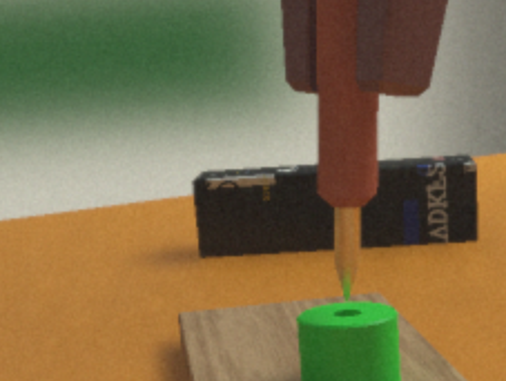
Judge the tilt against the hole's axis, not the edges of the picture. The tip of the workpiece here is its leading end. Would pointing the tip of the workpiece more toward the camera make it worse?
No
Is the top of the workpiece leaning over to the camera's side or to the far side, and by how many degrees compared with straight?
To the camera's side, 5 degrees.
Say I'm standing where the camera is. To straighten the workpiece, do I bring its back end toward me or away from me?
Away
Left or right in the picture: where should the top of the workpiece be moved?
Left
